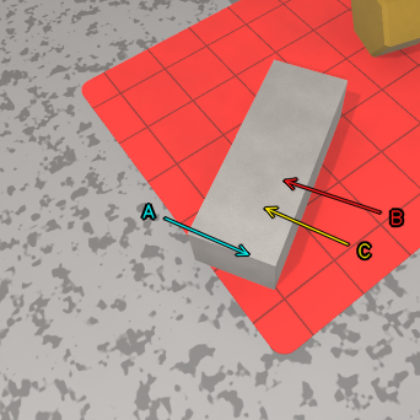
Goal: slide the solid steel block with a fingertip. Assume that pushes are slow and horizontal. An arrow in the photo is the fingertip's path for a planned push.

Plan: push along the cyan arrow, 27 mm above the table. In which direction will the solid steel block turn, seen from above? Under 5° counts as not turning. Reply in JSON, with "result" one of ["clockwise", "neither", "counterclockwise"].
{"result": "counterclockwise"}
